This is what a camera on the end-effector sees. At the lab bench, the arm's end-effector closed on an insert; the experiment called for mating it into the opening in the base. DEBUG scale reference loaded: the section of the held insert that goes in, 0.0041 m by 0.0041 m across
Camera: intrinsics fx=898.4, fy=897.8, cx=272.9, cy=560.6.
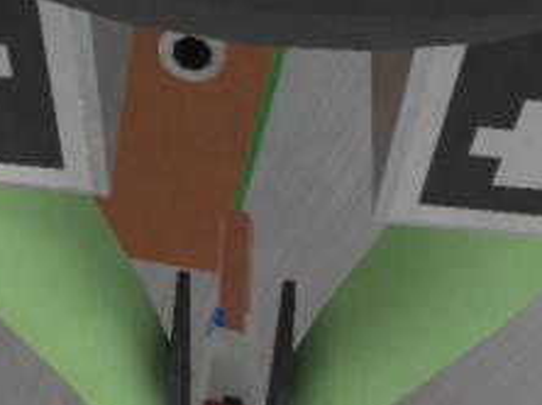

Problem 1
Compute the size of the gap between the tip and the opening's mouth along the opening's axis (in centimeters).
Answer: 0.27 cm

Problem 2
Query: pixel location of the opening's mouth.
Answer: (192, 53)

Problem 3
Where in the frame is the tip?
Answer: (238, 220)

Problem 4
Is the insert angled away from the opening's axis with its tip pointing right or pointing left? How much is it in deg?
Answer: 0°

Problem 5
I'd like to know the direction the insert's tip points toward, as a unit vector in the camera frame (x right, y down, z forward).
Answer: [0.04, -0.94, 0.33]

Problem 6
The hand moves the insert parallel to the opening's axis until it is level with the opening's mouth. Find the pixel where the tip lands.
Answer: (239, 204)

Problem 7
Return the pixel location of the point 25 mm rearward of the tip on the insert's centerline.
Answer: (228, 384)

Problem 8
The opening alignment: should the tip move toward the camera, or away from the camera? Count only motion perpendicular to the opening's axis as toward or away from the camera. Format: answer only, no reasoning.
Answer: toward

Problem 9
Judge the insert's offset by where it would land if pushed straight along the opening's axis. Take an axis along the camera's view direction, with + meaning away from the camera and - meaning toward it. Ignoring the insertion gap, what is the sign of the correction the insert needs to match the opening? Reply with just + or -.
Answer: -

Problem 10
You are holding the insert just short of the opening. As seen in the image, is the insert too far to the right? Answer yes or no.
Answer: Yes

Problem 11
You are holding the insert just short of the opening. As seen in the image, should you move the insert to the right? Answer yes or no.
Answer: No
